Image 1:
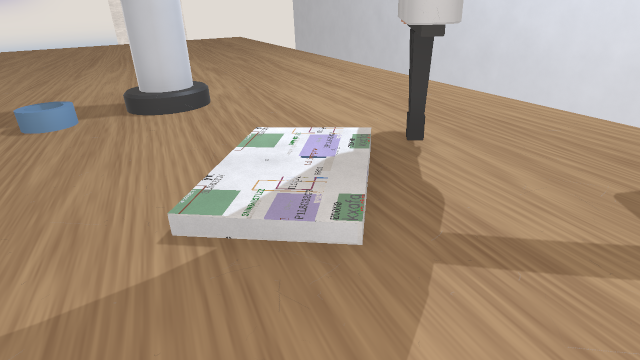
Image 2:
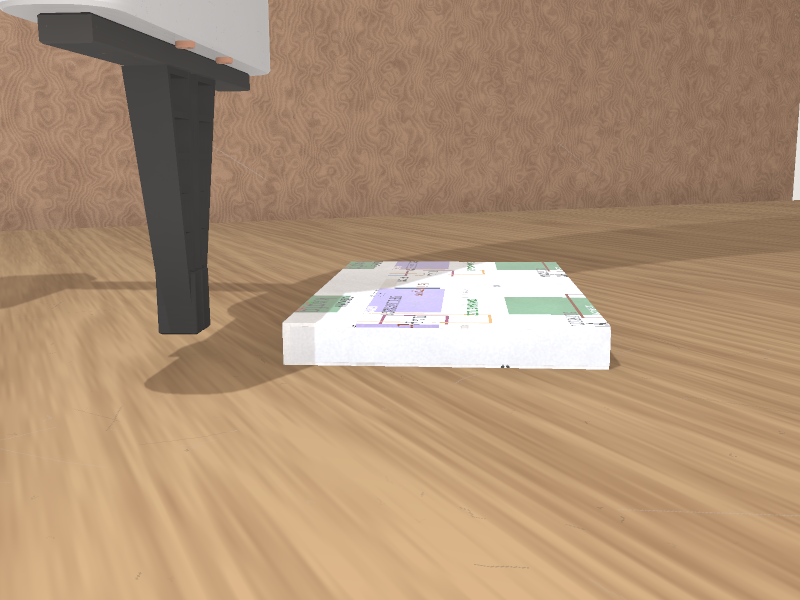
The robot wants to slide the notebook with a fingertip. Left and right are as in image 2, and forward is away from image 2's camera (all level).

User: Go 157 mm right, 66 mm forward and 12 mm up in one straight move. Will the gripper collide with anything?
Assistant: Yes.
